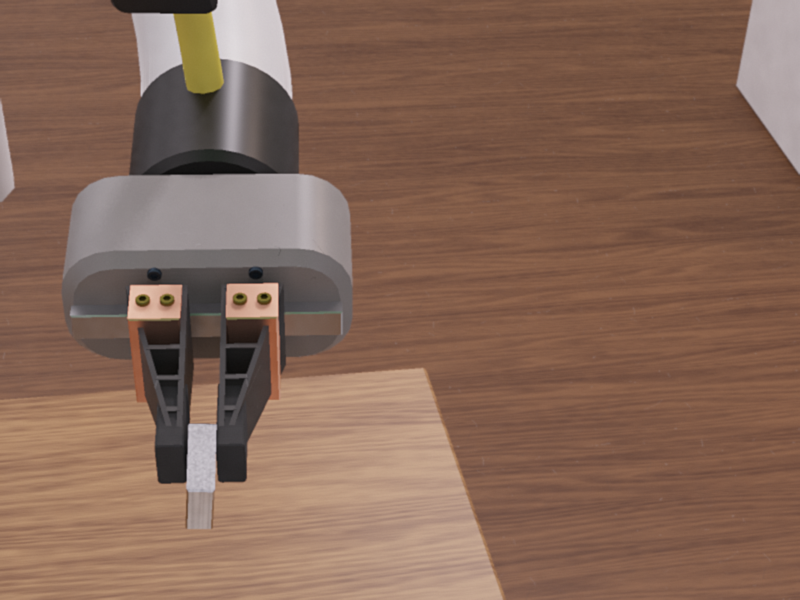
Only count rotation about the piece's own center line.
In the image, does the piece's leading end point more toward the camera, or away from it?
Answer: Toward

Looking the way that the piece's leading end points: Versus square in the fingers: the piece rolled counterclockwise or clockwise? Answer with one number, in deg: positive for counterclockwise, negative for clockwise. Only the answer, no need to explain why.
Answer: 5
